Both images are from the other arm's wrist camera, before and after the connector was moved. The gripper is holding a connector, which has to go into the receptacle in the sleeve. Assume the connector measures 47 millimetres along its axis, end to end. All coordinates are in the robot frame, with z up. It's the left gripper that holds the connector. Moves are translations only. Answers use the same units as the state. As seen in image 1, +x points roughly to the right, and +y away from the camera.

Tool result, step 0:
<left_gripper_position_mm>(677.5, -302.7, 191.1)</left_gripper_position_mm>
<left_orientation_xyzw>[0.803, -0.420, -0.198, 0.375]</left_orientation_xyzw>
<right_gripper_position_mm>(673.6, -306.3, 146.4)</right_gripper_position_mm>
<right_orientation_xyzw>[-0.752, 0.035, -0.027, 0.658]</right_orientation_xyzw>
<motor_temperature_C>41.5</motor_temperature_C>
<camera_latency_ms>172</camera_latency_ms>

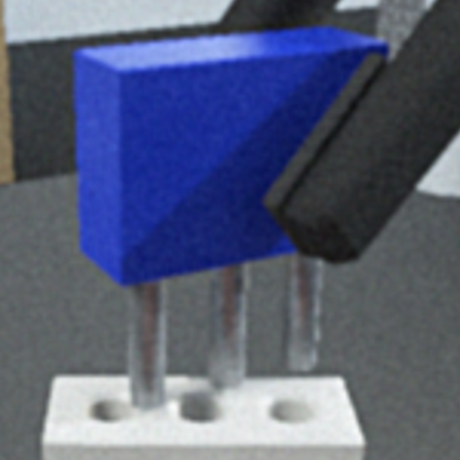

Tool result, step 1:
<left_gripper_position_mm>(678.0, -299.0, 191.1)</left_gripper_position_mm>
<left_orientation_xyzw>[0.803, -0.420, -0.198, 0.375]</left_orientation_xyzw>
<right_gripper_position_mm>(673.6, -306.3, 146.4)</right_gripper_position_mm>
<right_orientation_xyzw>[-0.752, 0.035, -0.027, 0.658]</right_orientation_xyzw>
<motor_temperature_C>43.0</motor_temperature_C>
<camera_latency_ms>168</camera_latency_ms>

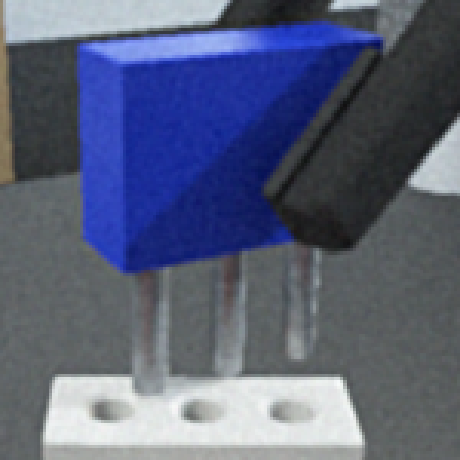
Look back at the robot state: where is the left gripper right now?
(678.0, -299.0, 191.1)
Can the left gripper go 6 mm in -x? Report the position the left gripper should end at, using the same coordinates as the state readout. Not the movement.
(672.0, -299.0, 191.1)
